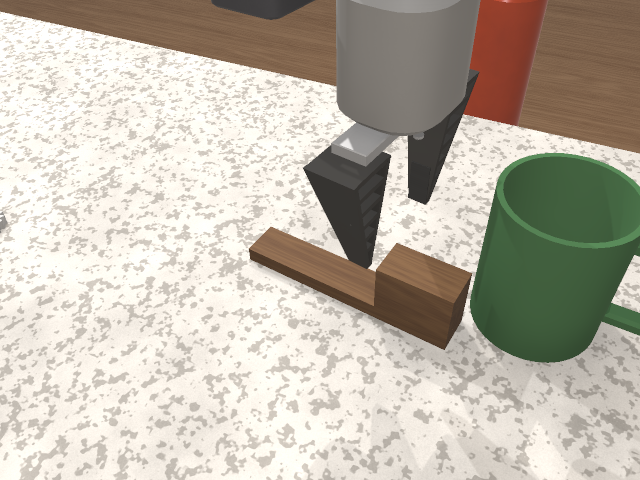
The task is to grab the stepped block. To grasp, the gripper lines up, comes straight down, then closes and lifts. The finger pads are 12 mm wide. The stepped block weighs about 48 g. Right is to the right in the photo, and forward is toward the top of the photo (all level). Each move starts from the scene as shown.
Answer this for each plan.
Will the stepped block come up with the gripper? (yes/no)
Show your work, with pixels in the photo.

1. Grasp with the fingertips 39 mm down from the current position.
Open fingertips: (361, 305) and (411, 248)
Their height above the table: 25 mm
Way in: clear.
The fingers overlap it by 18 mm from their tips.
Width at the pads: 25 mm
Once gripped, the pads press on it head-on.
Weight: about 48 g
Center of mass: (384, 286), 1 mm horizontally from the middle of where it's gripped
The pads can hold that.
Answer: yes

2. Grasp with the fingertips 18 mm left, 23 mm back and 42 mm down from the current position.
Open fingertips: (330, 341) and (385, 278)
Their height above the table: 23 mm
Way in: a finger hits the stepped block at (387, 254).
Answer: no
